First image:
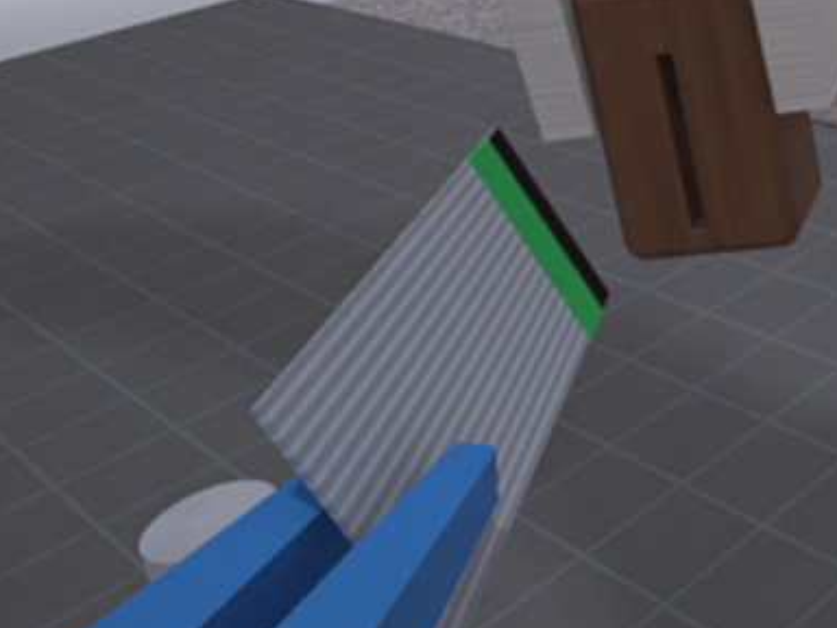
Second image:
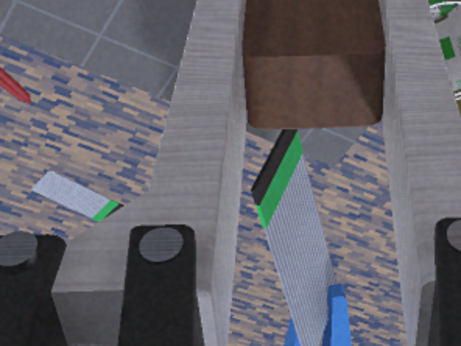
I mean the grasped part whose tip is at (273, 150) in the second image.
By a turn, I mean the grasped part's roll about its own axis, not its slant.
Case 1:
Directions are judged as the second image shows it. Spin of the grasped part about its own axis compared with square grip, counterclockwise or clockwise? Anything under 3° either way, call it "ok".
Clockwise

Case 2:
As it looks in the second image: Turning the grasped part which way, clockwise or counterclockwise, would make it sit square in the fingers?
Counterclockwise

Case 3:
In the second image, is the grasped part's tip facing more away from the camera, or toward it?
Toward

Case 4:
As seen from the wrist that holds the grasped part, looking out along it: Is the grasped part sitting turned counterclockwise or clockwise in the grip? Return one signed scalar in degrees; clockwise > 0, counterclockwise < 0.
-32

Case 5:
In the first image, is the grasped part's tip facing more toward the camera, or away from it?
Away

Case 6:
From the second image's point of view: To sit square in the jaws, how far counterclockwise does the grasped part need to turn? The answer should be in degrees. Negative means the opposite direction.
32
